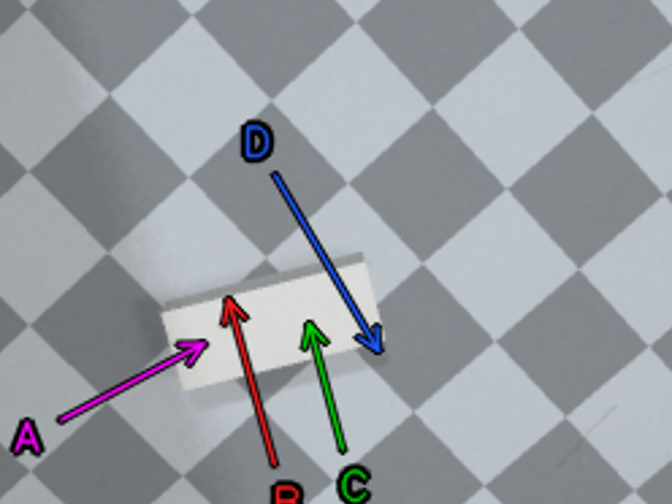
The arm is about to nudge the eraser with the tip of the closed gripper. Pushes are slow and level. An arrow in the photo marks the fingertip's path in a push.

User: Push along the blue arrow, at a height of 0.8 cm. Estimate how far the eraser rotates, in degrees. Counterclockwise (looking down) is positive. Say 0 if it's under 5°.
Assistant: -48
